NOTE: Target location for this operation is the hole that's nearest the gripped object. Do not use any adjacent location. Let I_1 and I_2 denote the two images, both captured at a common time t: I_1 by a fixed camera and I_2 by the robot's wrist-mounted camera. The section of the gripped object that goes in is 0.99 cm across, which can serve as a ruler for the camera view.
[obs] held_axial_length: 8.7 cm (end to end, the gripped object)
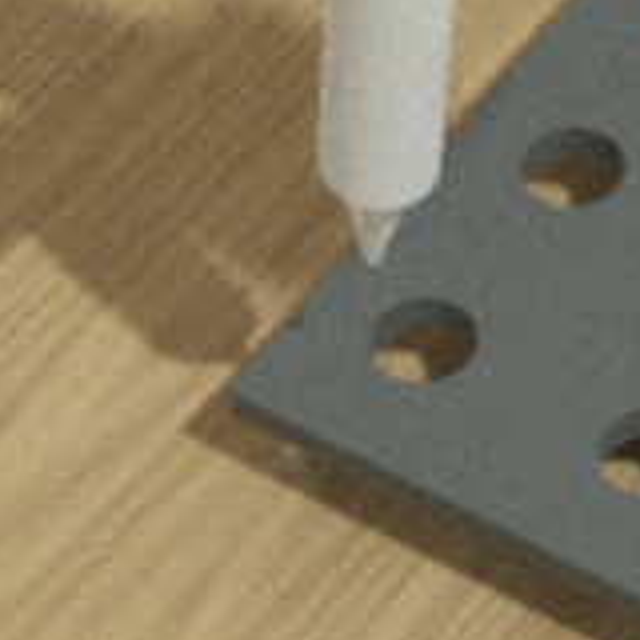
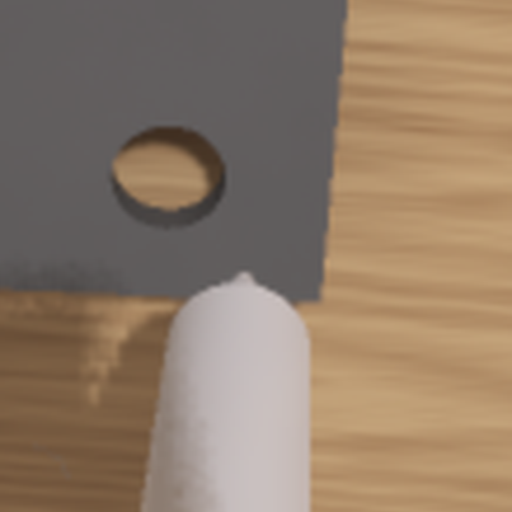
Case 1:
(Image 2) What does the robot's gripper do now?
Tilt the gripped object's back end 3° to the right and 7° away from the viewer, pivoting on its tip. Shift the gripped object 8.4 mm to the left. Then push it straight in.

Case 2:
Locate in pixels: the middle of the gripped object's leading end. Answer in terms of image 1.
(371, 258)

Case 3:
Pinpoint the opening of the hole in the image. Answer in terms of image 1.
(424, 339)

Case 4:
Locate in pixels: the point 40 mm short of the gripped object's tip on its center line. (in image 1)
(387, 38)

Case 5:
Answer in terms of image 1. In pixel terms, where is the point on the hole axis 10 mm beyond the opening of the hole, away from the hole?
(418, 290)

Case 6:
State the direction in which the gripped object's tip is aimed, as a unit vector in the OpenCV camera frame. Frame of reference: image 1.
[-0.17, 0.55, 0.81]

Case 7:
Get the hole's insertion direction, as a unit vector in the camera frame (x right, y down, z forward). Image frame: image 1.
[-0.05, 0.56, 0.83]

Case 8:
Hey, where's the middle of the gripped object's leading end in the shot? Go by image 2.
(243, 280)

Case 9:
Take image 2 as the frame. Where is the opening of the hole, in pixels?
(168, 178)

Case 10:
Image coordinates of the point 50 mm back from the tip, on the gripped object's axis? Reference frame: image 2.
(226, 505)

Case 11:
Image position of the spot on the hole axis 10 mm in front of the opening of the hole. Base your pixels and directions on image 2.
(168, 216)

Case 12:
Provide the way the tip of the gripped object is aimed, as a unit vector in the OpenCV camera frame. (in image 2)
[0.06, -0.29, 0.95]

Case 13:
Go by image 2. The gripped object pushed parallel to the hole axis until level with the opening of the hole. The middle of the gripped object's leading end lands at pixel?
(238, 179)

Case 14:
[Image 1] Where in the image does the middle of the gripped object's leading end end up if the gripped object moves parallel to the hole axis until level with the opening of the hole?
(388, 384)
